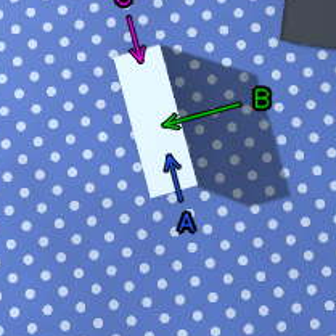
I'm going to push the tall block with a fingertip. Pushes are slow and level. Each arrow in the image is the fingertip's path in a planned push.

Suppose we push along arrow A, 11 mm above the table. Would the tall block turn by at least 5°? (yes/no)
no
